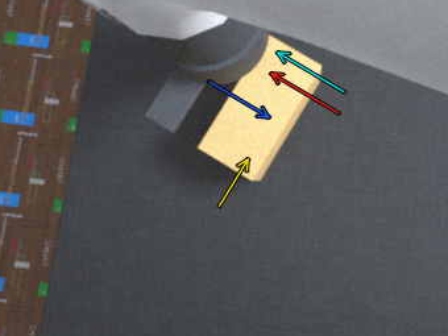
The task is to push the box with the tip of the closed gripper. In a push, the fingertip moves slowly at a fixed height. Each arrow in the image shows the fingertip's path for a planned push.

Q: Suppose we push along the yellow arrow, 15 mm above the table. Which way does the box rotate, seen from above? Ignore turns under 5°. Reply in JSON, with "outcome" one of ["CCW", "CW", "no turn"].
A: {"outcome": "no turn"}
